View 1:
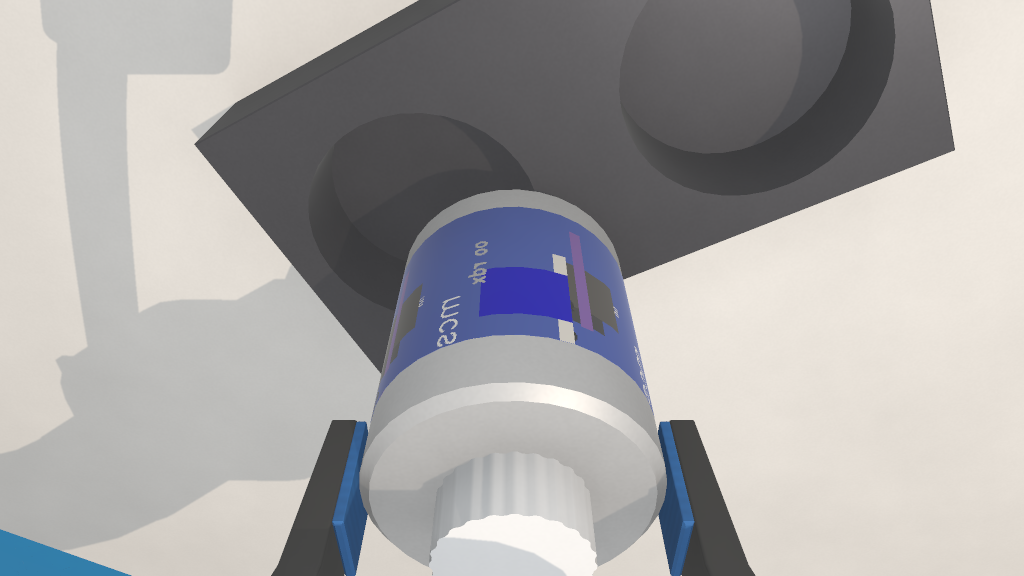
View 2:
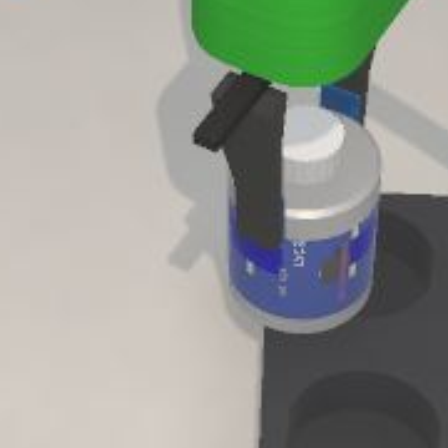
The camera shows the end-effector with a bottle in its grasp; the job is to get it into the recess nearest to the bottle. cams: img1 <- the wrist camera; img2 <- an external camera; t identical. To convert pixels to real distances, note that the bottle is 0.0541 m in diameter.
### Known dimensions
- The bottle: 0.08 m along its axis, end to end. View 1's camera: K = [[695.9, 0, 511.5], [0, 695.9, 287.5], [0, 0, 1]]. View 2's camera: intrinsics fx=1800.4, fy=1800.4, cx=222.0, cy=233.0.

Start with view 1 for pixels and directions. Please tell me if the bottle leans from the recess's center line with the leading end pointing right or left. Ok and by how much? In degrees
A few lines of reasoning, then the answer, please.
Leading end at [512, 281]
50 mm back along its center line: [512, 428]
If it were straight, that would be at [506, 426]
The difference has a component of 7.0 px right
At about 5.12 px/mm, that's 7.0 / 5.12 = 1.4 mm
Its rear end leans asin(1.4 / 50) = 2° that way, so its leading end points left
=> Left, 2°
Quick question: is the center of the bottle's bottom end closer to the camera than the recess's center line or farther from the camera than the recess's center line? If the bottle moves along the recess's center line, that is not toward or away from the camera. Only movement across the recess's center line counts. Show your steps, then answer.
View 1: leading end at [512, 281], recess at [424, 224]
View 2: leading end at [300, 280], recess at [362, 260]
Let g be the gap along the axis, d the offset away from view 1's camera, and s the offset to the right in view 1
s ≈ 23.4 mm
In view 1 it looks 8.1 mm out along the axis: 0.51 g + 0.85 d - 0.12 s = 8.1
In view 2 it looks -22.5 mm across the axis (right is positive): -0.86 d - 0.51 s = -22.5
Solving: g = 0.9 mm, d = 12.3 mm
=> Farther
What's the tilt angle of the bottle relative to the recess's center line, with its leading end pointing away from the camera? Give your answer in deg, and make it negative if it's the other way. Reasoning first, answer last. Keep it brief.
If it were straight, the bottle would be seen about 34° from end-on
It's seen about 35° from end-on
Its rear end leans 35 - 34 = 1° farther from the camera, so its leading end points closer to the camera
=> -1
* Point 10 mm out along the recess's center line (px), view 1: [419, 246]
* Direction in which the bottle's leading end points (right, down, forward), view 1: [0.00, -0.58, 0.81]
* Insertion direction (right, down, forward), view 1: [0.03, -0.57, 0.82]
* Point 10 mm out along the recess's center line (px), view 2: [364, 243]
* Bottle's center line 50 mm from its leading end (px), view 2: [303, 190]
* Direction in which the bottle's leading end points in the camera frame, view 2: [0.01, 0.66, 0.76]
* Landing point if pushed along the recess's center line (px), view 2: [300, 281]
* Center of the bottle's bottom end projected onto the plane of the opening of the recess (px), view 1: [512, 279]
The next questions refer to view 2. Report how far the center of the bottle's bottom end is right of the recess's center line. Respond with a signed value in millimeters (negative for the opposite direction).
-22.8
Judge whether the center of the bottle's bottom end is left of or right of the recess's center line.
Left
